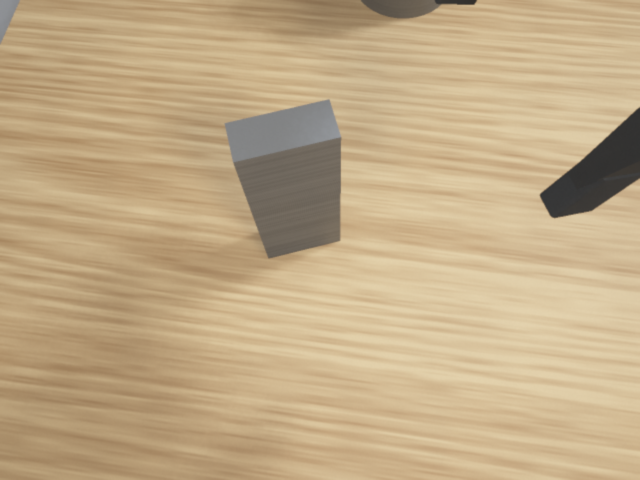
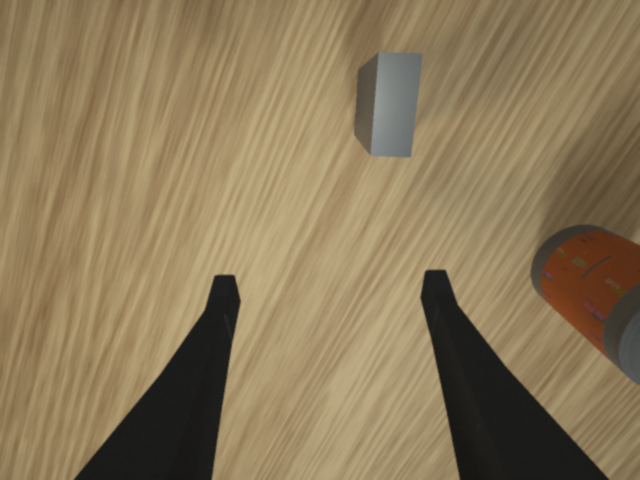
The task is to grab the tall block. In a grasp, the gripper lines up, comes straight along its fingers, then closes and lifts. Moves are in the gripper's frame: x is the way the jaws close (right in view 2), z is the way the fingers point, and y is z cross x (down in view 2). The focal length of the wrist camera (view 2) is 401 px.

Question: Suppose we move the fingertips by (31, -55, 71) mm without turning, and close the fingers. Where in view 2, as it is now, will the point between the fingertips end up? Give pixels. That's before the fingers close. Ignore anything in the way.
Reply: (396, 73)

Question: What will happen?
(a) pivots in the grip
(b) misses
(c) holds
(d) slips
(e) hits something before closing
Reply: c

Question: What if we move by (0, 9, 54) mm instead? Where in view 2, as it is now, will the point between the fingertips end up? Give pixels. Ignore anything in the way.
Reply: (328, 220)

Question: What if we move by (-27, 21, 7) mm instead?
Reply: (268, 309)

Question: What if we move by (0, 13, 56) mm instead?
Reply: (328, 223)

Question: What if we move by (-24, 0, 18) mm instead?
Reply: (270, 256)

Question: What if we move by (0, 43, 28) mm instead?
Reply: (330, 305)

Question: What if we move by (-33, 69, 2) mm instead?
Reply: (266, 381)

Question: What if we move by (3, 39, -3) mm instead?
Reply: (337, 353)
